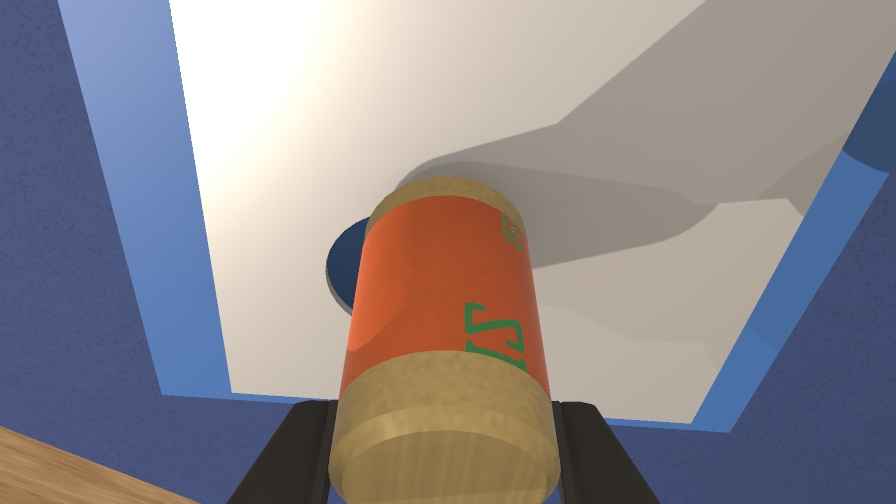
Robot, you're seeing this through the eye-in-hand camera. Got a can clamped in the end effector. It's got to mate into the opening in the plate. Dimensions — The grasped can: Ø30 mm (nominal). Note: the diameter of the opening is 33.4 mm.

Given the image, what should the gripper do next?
Shift the can 7.2 mm left and 13.3 mm farther from the camera. Then slide it straight in.
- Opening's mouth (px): [407, 277]
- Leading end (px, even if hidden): [445, 237]
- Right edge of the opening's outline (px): [488, 281]
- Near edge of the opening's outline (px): [408, 210]
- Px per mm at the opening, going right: 4.9
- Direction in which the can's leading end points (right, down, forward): [0.00, -0.64, 0.76]
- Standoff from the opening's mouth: 3.4 mm
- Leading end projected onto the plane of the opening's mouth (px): [445, 226]
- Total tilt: 2°
